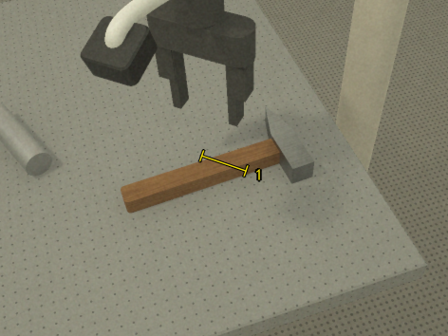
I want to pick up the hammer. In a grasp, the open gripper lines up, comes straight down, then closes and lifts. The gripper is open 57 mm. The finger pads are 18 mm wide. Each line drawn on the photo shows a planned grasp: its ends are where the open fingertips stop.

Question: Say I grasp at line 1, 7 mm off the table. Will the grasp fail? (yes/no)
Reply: yes
